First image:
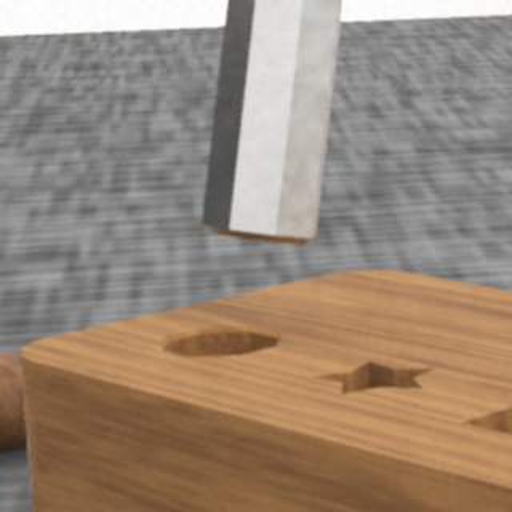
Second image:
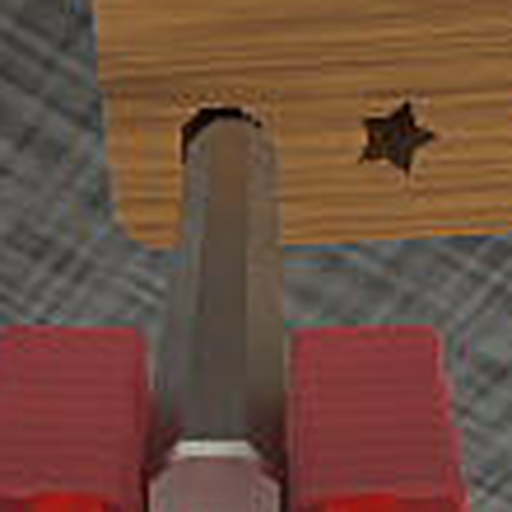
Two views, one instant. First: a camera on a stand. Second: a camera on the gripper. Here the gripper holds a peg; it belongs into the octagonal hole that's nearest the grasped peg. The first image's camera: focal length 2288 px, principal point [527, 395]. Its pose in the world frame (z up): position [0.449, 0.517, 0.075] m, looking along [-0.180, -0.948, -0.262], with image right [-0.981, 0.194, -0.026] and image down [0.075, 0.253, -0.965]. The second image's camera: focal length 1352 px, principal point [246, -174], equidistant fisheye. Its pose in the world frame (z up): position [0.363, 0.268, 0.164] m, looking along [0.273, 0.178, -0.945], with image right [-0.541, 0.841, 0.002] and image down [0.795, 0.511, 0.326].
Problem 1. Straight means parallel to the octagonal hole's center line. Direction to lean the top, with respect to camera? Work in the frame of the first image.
Toward the camera.

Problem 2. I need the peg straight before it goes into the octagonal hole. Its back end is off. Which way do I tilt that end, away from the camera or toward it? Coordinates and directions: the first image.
Toward the camera.

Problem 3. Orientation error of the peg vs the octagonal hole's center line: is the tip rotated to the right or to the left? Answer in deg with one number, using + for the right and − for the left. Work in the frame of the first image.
-10

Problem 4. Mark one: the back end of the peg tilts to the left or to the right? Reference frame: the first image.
right

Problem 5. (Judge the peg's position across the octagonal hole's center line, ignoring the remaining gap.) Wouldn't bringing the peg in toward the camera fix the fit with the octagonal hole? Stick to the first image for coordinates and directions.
Yes

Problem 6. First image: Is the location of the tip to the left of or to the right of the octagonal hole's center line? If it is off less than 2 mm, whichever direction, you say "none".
right
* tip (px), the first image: [258, 237]
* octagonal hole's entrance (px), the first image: [220, 341]
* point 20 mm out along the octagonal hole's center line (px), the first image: [207, 122]
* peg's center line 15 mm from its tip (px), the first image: [277, 72]
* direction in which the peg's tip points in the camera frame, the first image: [-0.13, 0.99, 0.10]
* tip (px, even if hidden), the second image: [231, 160]
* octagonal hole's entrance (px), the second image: [221, 145]
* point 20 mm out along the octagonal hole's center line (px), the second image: [218, 245]
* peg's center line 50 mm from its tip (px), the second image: [220, 378]
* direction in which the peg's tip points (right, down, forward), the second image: [0.01, -0.11, 0.99]
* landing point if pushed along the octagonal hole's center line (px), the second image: [232, 118]
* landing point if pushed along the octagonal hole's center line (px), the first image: [263, 335]
